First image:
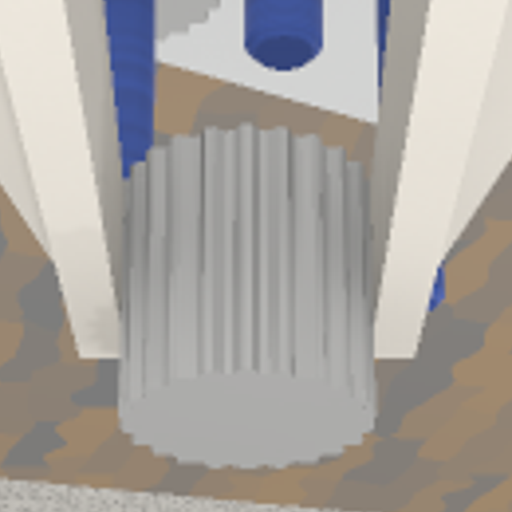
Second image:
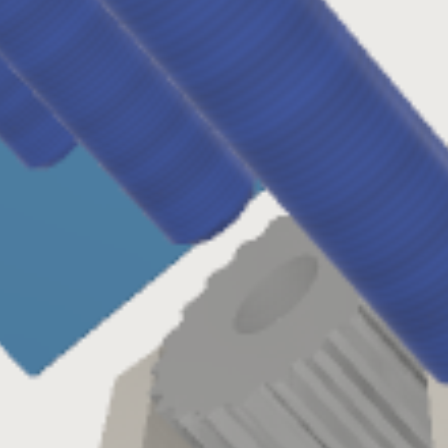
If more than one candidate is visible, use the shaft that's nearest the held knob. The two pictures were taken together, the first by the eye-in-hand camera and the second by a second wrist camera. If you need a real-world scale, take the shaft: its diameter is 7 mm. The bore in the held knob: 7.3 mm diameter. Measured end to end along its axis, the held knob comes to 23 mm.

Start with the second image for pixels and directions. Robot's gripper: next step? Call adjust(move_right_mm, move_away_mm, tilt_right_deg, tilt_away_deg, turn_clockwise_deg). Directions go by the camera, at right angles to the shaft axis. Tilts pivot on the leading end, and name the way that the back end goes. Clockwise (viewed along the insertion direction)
adjust(0.8, -7.8, 0, 0, 0)
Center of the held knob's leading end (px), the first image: [247, 191]
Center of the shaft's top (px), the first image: [283, 53]
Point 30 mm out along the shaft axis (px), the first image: [286, 362]
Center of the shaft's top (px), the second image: [221, 214]
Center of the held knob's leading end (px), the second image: [276, 294]
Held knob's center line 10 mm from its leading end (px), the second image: [365, 393]
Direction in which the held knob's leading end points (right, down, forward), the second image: [-0.63, -0.72, -0.29]
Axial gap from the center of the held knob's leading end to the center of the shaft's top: 9.8 mm
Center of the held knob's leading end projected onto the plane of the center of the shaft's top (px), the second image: [184, 193]
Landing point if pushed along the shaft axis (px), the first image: [247, 97]

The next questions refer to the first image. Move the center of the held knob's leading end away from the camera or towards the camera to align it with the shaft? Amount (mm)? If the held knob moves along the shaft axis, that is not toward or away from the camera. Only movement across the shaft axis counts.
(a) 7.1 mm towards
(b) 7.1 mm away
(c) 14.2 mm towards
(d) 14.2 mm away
a

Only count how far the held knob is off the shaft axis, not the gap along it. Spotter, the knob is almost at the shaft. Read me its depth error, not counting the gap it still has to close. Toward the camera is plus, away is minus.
-7.1 mm
